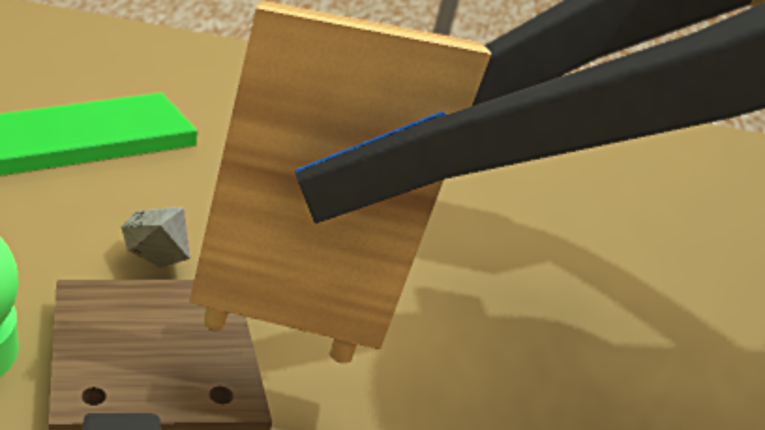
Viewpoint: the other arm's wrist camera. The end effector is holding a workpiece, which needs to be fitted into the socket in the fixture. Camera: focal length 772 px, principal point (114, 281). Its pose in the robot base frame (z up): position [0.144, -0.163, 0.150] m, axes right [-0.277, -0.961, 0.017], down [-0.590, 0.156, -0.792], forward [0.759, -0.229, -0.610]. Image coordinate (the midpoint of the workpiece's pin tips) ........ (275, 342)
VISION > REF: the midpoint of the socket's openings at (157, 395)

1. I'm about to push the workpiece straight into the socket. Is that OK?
Not yet. Swing the workpiece's tail end 6° left and 11° towards the camera, pivoting on its tip. Turn it 16° counterclockwise, as seen from its tail end. Move the workpiece 27 mm left and 13 mm towards the camera. Then guide it straight in.

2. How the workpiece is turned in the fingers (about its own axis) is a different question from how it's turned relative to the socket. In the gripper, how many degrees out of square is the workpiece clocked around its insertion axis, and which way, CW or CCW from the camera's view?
7° CW

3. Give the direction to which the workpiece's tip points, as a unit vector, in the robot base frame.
[-0.12, 0.17, -0.98]

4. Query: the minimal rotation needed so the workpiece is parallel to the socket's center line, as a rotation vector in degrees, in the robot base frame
[-10, -7, 0]

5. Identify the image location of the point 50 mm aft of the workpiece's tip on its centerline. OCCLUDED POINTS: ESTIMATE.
(332, 152)

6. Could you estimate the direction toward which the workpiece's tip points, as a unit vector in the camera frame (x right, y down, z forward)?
[-0.15, 0.87, 0.47]

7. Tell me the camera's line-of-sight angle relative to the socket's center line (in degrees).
44°

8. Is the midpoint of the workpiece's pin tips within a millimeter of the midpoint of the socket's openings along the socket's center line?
No

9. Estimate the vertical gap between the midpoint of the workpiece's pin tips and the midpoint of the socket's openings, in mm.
11 mm

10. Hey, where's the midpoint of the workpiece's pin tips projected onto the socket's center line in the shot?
(160, 362)

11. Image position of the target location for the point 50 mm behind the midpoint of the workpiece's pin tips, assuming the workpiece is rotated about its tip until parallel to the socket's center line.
(309, 165)

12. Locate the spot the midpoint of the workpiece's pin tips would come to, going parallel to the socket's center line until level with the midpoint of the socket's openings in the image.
(269, 375)
